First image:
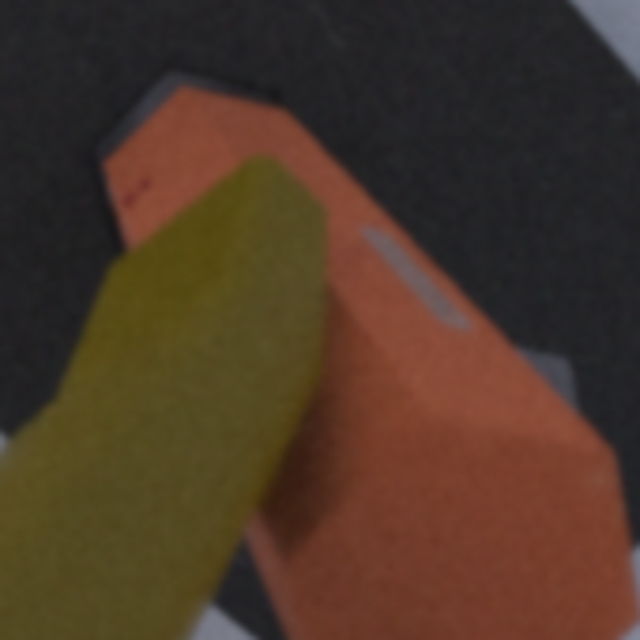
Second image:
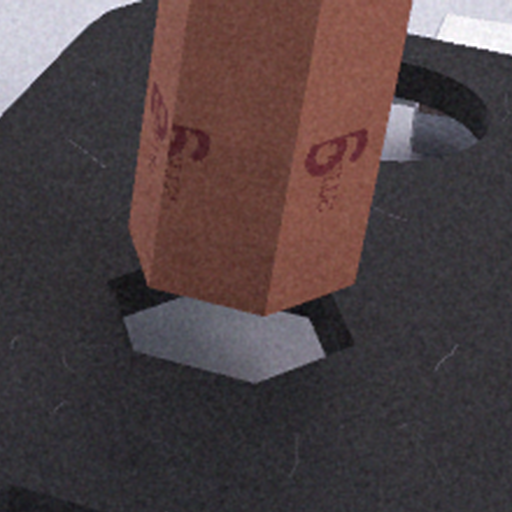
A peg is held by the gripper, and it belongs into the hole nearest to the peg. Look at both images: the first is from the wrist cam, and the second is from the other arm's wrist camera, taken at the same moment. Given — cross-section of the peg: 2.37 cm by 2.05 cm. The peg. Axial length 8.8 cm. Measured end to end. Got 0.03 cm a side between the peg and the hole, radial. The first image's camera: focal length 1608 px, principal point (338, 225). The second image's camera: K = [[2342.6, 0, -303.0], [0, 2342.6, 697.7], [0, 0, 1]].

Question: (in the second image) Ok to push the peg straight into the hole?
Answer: Yes. It's lined up and straight, so guide it straight in.
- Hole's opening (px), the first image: (199, 174)
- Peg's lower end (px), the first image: (209, 187)
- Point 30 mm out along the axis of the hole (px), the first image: (251, 256)
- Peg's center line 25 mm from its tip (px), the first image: (255, 259)
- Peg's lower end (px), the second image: (239, 255)
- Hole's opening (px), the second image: (228, 312)
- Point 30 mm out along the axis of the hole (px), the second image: (274, 36)
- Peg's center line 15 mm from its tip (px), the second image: (262, 118)
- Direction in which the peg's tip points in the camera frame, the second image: [0.00, 0.76, 0.65]
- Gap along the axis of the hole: 7 mm
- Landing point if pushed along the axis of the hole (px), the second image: (229, 311)
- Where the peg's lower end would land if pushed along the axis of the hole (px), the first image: (199, 172)
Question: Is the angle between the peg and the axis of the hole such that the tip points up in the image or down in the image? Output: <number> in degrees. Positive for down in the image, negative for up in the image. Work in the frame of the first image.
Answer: 0
